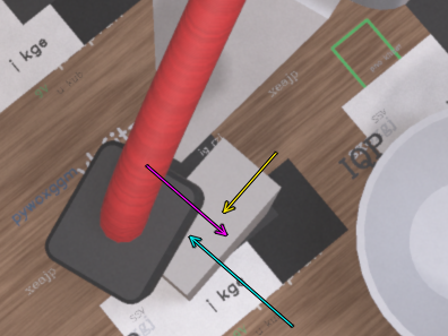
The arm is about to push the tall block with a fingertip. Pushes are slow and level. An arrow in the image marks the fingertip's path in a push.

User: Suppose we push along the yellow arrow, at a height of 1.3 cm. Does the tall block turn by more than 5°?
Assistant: No.
